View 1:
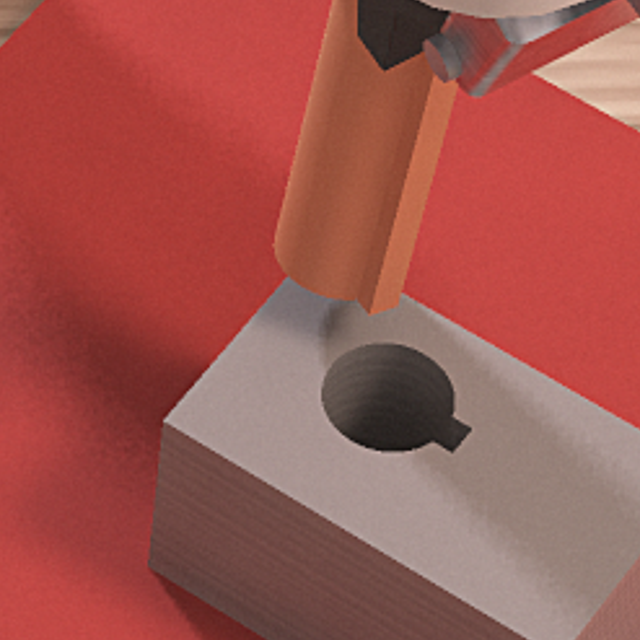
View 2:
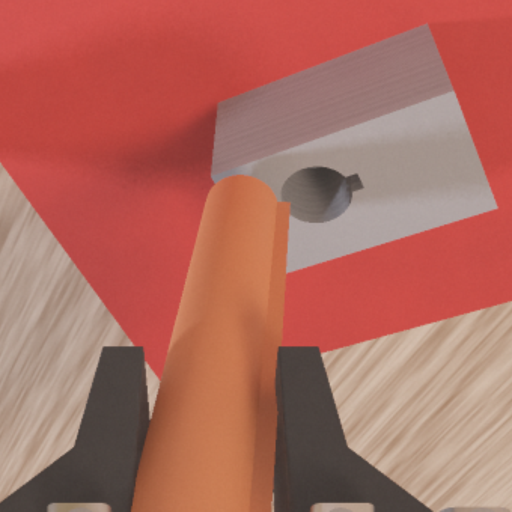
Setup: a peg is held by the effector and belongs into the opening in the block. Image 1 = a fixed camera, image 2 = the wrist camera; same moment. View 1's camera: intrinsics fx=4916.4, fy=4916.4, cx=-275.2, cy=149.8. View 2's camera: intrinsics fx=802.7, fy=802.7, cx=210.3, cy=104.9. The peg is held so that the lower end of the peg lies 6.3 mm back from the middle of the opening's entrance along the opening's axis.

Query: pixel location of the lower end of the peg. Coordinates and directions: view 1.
x=336, y=258
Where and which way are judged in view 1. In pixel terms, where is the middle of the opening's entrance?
x=388, y=397
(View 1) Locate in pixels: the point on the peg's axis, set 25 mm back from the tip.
x=378, y=96
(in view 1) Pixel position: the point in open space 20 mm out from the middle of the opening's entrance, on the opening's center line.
x=406, y=288
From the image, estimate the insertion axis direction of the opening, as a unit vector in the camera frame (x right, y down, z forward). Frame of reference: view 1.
[0.01, 0.61, 0.79]
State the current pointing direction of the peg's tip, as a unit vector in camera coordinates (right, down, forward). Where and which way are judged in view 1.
[-0.09, 0.70, 0.71]
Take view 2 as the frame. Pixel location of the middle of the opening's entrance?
x=316, y=195
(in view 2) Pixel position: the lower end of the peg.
x=242, y=204
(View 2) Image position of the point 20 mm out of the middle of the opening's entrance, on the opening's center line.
x=322, y=263
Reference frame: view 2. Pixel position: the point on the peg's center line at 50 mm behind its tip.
x=211, y=384
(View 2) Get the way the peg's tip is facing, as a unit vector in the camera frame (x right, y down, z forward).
[0.12, -0.39, 0.91]
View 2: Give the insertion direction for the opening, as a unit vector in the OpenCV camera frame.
[0.06, -0.52, 0.85]
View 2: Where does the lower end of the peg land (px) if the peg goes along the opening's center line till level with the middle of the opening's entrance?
x=243, y=185
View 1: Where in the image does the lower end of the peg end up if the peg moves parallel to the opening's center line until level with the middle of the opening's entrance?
x=331, y=292
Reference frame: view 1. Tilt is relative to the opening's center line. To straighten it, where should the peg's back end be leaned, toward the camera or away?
It should be leaned toward the camera.
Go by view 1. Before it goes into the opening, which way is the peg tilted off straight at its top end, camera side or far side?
Far side
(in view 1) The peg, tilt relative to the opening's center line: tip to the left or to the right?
left
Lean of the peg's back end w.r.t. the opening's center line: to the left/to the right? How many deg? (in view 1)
right, 4 deg
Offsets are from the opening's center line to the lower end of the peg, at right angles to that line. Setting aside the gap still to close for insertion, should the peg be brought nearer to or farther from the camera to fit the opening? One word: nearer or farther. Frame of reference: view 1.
nearer
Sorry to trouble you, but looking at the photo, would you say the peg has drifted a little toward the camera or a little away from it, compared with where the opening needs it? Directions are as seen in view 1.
away
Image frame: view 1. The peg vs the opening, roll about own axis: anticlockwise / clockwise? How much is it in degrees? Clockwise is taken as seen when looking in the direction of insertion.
clockwise, 26 deg
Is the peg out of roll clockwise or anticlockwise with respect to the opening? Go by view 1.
clockwise
